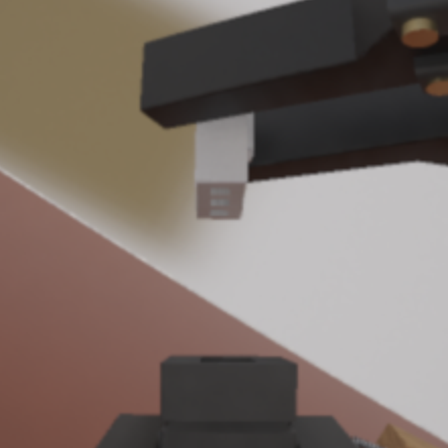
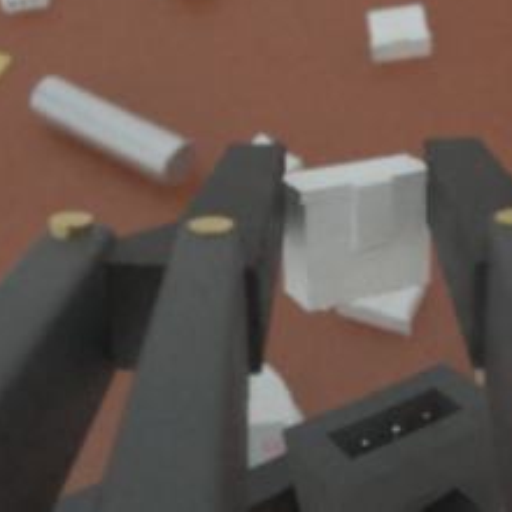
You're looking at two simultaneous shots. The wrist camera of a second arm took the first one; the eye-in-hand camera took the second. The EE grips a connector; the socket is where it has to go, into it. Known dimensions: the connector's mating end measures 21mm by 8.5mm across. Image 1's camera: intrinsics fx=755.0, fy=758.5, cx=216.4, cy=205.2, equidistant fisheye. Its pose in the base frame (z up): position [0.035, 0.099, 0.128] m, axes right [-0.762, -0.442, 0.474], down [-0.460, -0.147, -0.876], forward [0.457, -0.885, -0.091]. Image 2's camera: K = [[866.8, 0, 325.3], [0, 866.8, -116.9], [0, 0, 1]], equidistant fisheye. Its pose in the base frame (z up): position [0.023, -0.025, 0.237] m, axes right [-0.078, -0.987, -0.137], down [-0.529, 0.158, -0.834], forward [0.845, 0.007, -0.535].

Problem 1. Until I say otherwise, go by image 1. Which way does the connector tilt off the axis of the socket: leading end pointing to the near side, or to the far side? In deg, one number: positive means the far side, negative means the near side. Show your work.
If it were straight, the connector would be seen about 99° from end-on
It's seen about 108° from end-on
Its tail end leans 108 - 99 = 9° to the far side, so its leading end points to the near side
Answer: -9

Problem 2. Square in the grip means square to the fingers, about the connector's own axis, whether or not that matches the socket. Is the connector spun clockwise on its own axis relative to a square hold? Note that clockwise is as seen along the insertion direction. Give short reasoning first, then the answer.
Across its leading end, its midline runs from [195, 202] to [244, 203]
Square in the fingers, that would run from [198, 205] to [241, 199]
So it's rolled about 27° counterclockwise
Answer: No

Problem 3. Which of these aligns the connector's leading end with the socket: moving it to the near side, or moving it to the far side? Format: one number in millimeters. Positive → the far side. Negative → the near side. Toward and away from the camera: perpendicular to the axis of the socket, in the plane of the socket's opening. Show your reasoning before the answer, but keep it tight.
Image 1: leading end at [219, 202], socket at [227, 359]
Image 2: leading end at [358, 288], socket at [395, 422]
Let g be the gap along the axis, d the offset away from image 1's camera, and s the offset to the right in image 1
s ≈ -1.5 mm
In image 1 it looks 27.1 mm out along the axis: 1.0 g + 0.04 d = 27.1
In image 2 it looks -2.2 mm across the axis (right is positive): 0.91 d + 0.41 s = -2.2
Solving: g = 27.2 mm, d = -1.7 mm
Answer: 1.7

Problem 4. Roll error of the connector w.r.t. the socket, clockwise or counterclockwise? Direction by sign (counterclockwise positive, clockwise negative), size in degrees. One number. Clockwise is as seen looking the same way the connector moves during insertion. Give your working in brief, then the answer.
Across its leading end, its midline runs from [195, 202] to [244, 203]
Matched to the socket, that would run from [195, 202] to [244, 203]
So it's rolled about 0°
Answer: 0
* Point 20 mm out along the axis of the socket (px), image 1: [228, 245]
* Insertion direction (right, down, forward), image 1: [-0.01, 0.99, -0.16]
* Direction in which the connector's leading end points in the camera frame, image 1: [-0.01, 0.95, -0.31]
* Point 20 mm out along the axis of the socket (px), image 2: [378, 326]
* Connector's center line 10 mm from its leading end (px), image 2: [357, 230]
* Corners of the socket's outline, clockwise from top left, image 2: [325, 434], [434, 386], [464, 408], [350, 460]
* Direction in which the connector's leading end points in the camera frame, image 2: [0.02, 1.00, -0.04]
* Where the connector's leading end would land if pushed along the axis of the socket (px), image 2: [381, 422]
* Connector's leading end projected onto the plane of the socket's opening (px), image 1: [218, 359]

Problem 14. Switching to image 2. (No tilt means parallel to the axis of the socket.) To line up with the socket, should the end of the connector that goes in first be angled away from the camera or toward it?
away
